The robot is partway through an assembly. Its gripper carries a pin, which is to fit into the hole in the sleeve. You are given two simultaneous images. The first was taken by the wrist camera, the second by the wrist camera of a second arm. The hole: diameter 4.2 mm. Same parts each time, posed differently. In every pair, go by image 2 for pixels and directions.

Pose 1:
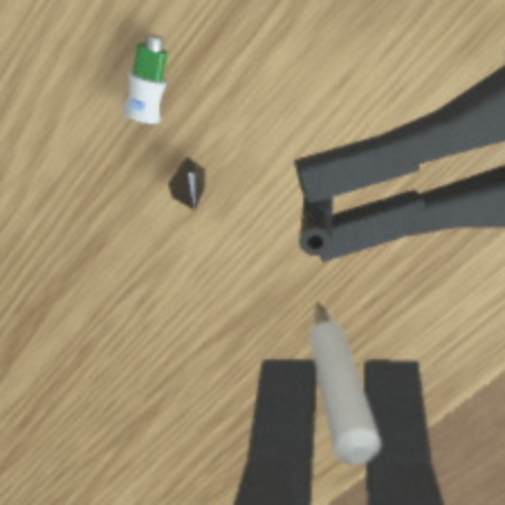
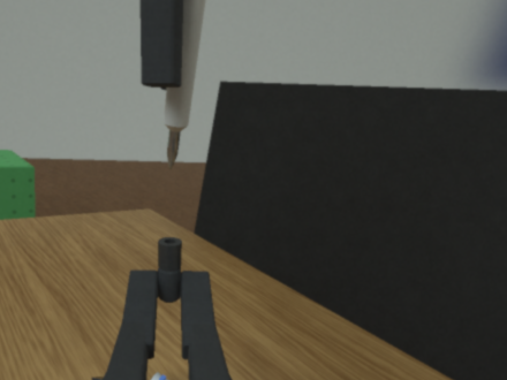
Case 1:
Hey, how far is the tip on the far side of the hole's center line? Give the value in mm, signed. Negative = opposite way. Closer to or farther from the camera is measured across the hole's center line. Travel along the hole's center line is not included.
-1.4

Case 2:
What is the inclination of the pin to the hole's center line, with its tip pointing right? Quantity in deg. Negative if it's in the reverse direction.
-6

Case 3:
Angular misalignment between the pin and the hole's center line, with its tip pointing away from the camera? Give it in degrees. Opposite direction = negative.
11
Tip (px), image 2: (170, 169)
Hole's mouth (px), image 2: (170, 241)
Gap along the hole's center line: 26.1 mm

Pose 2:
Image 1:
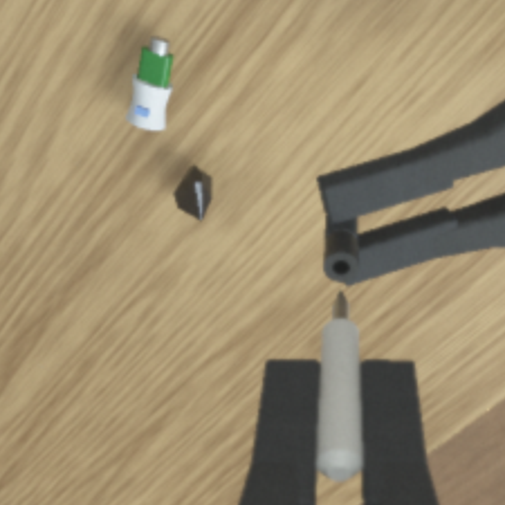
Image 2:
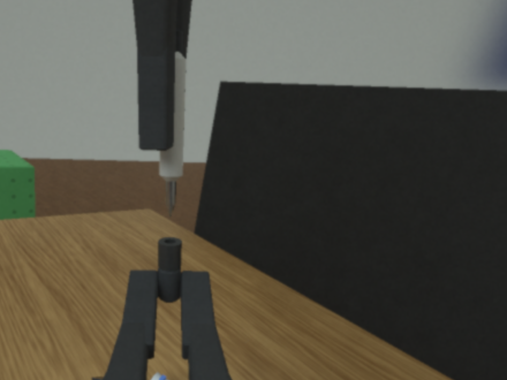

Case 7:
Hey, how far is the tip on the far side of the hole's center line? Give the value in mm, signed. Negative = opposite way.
0.0

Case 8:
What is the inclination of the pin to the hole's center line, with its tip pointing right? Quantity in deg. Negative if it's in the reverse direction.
0

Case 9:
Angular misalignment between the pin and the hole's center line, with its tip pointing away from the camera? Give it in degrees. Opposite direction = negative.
0
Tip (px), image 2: (170, 216)
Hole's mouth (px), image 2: (170, 241)
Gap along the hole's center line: 9.3 mm
